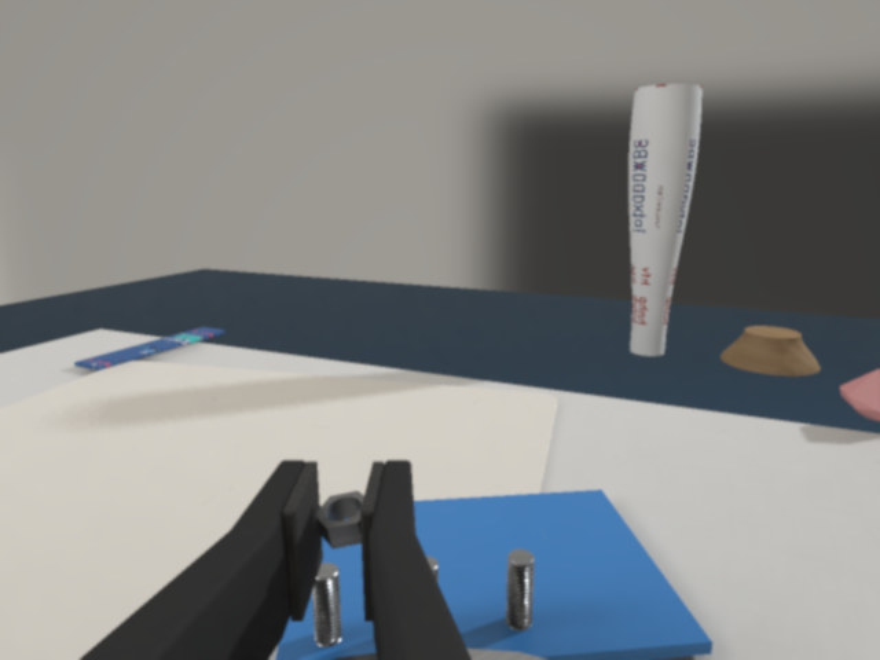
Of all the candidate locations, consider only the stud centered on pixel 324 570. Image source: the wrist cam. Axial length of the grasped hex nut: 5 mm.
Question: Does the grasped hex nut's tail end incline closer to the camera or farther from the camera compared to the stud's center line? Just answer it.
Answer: closer
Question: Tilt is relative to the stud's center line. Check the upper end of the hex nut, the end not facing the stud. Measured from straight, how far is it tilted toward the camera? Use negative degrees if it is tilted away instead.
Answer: 7°
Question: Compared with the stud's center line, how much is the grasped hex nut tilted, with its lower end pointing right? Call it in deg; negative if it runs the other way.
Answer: 10
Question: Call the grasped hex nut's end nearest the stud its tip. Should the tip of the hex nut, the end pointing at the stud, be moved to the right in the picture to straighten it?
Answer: No
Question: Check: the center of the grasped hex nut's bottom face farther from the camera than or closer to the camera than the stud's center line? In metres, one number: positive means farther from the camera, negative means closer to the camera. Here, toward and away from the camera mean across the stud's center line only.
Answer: -0.0100
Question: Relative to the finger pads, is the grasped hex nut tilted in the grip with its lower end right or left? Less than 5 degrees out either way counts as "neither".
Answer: right
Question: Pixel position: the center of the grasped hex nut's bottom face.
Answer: [348, 530]
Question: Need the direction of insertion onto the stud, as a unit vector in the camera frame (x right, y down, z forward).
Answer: [0.00, 0.97, 0.24]
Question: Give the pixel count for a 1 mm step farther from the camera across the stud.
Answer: 2.9
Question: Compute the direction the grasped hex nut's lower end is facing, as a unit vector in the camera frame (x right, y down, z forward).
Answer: [0.14, 0.91, 0.38]
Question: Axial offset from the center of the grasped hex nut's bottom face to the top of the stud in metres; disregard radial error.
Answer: 0.0150 m
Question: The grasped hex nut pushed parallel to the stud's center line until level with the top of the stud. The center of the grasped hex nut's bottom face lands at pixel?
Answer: [351, 597]
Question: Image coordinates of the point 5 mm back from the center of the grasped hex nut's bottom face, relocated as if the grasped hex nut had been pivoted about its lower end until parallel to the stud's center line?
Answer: [347, 506]
